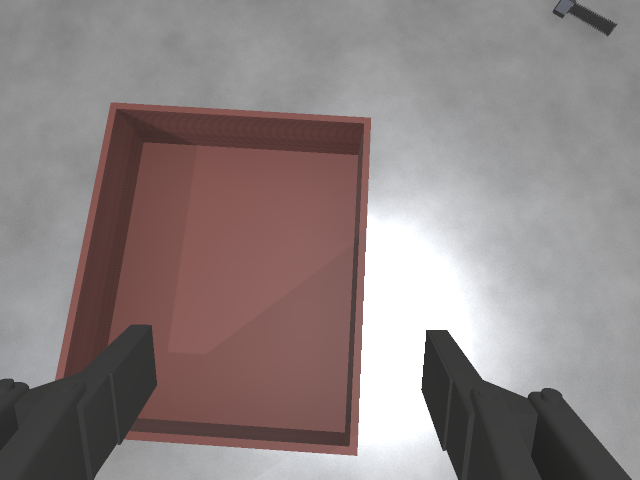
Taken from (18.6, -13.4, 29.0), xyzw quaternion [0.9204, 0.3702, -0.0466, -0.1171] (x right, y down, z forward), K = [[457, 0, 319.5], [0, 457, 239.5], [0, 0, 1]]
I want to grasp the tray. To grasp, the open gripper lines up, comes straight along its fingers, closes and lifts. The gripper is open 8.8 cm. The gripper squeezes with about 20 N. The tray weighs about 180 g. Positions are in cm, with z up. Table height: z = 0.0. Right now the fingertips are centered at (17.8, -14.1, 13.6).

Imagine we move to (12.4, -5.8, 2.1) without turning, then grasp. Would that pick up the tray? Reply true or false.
true

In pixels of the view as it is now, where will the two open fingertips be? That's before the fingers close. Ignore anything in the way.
(262, 195) and (403, 197)

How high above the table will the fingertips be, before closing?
2.1 cm

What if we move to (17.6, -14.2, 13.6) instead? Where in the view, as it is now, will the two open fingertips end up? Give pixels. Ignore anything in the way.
(148, 352) and (416, 357)

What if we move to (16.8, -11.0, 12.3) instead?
(212, 273) and (450, 277)
